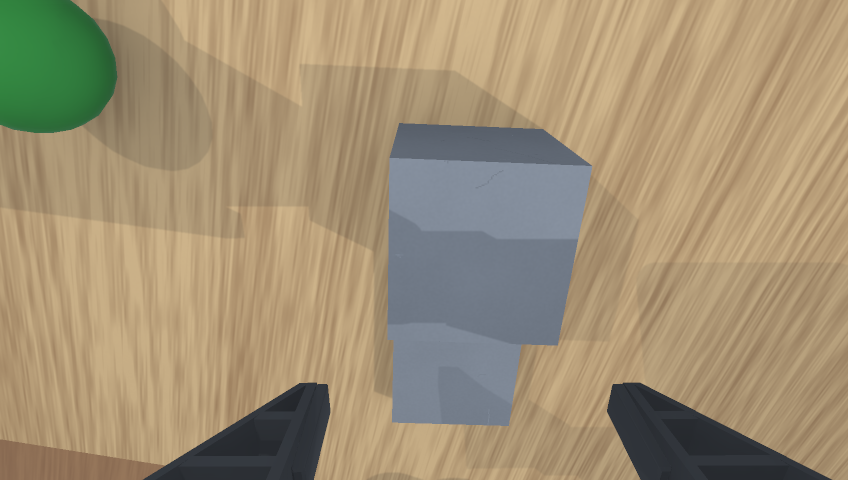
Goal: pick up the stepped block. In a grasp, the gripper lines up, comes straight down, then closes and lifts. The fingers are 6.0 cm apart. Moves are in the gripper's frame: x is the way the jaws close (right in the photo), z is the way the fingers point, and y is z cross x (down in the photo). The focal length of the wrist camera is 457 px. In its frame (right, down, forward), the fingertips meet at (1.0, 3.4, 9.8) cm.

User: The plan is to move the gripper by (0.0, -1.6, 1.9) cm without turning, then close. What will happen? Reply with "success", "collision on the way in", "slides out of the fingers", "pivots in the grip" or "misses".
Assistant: success
